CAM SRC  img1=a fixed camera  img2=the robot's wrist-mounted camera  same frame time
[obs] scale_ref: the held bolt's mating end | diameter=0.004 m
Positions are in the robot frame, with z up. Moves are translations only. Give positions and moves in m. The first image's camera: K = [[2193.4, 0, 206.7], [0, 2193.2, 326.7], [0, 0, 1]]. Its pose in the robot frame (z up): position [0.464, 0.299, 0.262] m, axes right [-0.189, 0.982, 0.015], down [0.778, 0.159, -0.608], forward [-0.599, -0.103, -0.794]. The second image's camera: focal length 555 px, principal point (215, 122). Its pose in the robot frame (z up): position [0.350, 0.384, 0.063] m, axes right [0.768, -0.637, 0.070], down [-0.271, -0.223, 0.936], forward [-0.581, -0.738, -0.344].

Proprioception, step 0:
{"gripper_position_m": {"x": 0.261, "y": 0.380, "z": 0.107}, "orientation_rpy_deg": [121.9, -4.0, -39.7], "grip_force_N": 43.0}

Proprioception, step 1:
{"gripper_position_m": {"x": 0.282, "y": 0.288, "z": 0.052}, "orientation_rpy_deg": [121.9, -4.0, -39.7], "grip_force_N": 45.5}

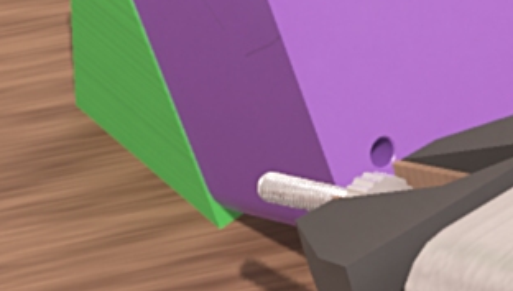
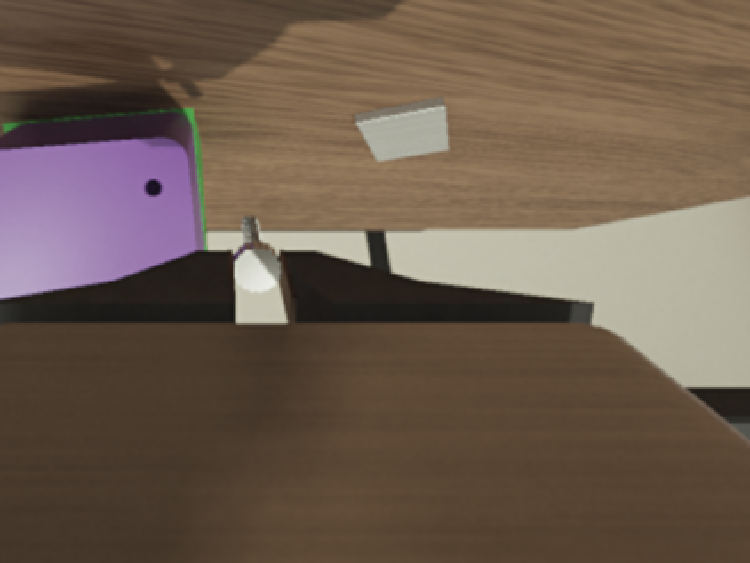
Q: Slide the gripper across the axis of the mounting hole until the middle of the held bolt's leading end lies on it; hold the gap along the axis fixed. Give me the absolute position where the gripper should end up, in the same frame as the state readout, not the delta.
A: {"x": 0.266, "y": 0.306, "z": 0.045}
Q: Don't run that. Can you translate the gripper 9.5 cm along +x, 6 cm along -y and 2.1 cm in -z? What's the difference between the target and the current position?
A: {"x": 0.095, "y": -0.060, "z": -0.021}
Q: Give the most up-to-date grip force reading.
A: 45.5 N
